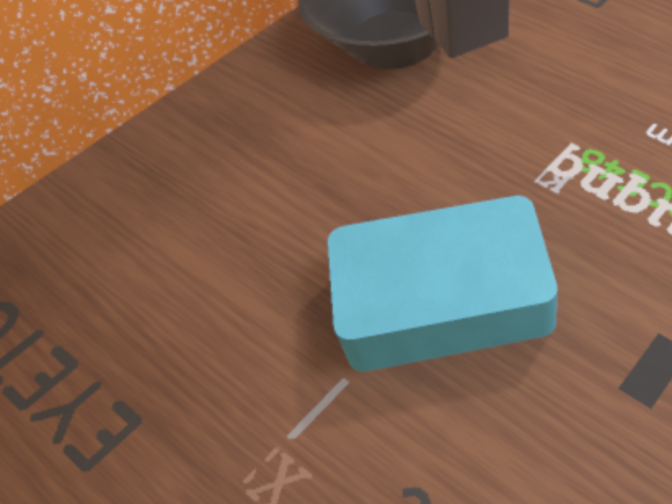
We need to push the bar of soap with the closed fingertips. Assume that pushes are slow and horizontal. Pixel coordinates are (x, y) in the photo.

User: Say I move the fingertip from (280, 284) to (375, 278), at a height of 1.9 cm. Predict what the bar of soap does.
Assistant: It slides along with almost no turn.
